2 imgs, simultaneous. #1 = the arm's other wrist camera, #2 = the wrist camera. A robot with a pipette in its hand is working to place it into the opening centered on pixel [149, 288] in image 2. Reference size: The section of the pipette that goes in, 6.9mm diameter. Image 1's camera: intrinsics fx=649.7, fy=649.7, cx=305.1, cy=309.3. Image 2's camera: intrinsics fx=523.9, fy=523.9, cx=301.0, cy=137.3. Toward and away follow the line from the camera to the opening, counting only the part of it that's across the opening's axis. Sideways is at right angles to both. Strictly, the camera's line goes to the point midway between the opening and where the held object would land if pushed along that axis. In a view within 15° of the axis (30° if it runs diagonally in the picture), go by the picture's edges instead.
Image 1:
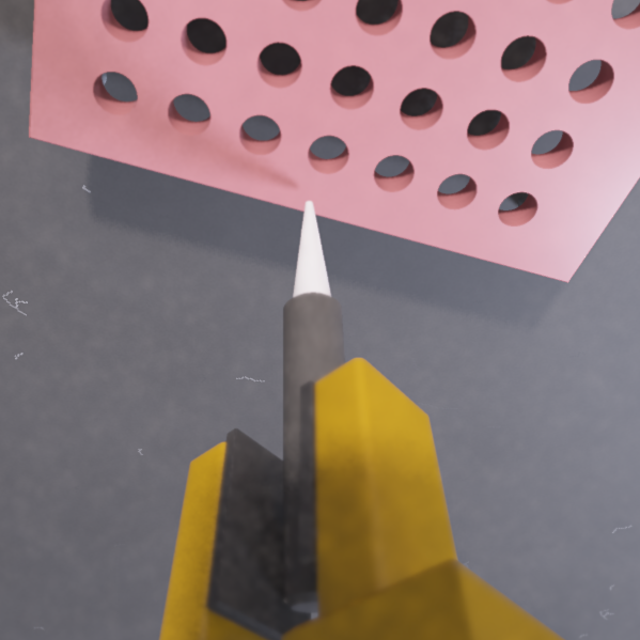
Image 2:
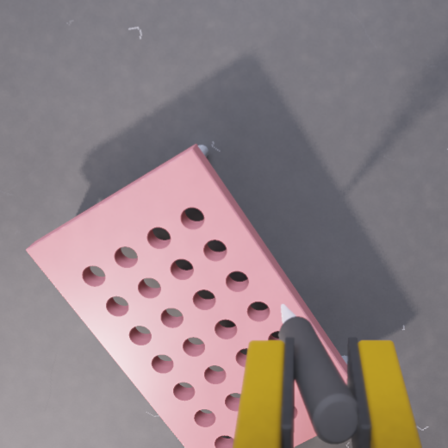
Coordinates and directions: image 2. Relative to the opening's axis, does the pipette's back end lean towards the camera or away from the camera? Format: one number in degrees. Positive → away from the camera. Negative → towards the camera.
-17
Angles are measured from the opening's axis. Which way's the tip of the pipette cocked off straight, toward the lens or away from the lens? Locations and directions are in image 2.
Away
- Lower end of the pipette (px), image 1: (309, 203)
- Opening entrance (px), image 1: (523, 59)
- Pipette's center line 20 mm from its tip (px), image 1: (311, 288)
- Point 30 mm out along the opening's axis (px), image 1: (583, 129)
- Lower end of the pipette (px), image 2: (282, 306)
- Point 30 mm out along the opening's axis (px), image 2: (118, 345)
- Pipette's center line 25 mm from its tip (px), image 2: (296, 334)
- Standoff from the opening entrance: 3.0 mm
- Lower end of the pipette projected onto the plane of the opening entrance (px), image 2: (283, 301)
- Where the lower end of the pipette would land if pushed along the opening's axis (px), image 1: (309, 196)
